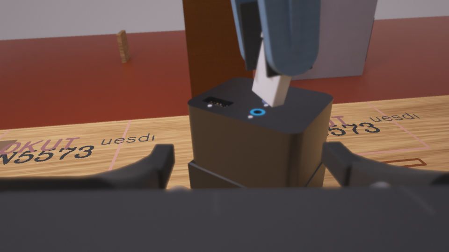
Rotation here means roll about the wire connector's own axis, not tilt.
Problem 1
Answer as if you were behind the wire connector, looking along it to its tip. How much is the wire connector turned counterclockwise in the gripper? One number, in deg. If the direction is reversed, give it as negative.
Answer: +15
